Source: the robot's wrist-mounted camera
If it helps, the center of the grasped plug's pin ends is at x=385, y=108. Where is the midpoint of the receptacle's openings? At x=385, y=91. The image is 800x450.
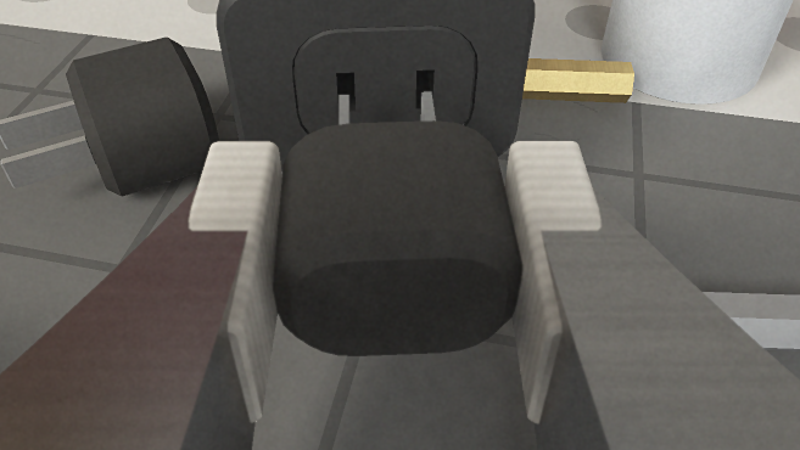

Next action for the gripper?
It's lined up and straight, so guide it straight in.
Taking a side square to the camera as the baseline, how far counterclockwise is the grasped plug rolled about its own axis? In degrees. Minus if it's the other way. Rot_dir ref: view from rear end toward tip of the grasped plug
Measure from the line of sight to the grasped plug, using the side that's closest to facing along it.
-3
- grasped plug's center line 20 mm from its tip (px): x=391, y=197
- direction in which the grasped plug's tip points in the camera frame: [-0.04, -0.70, 0.71]
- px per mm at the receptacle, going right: 6.2
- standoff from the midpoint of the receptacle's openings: 5 mm
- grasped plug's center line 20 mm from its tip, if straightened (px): x=392, y=197
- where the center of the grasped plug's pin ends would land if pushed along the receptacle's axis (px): x=384, y=91
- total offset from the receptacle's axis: 0 mm
